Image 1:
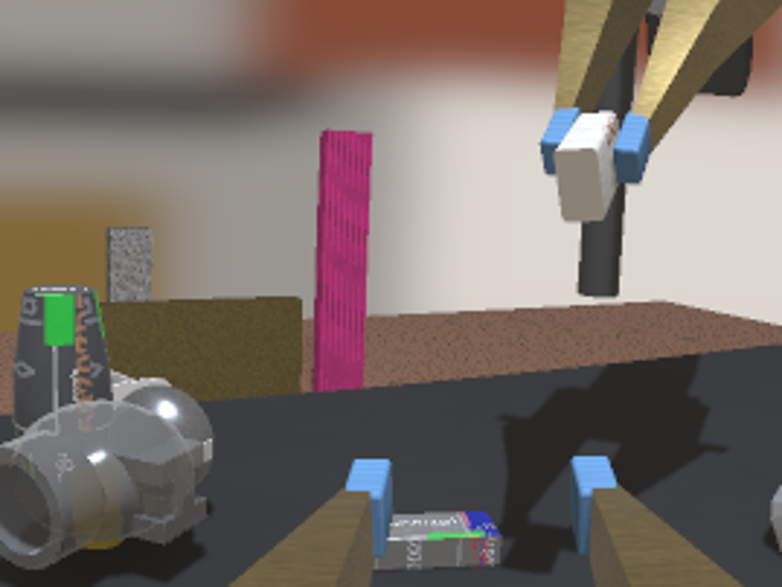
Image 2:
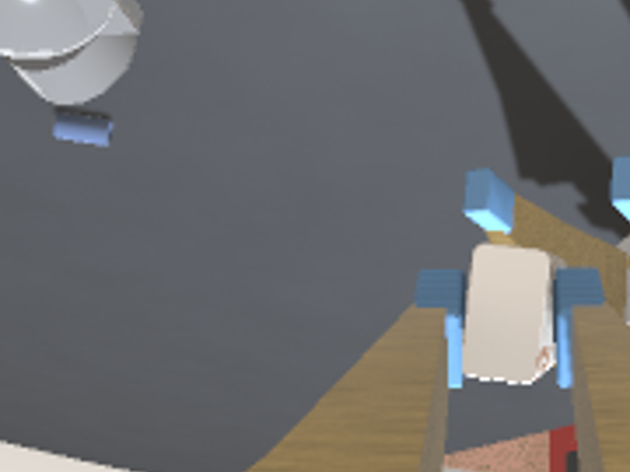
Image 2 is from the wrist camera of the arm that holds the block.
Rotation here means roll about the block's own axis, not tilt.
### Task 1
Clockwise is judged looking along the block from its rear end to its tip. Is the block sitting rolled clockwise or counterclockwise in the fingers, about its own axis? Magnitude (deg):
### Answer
Clockwise, 7°
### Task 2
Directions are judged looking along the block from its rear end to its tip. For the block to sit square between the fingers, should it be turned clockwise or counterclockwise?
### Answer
Counterclockwise
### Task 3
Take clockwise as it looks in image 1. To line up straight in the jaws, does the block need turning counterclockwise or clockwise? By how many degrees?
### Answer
Clockwise, 7°
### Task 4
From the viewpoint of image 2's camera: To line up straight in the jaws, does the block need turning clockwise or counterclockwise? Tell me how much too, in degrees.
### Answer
Counterclockwise, 7°
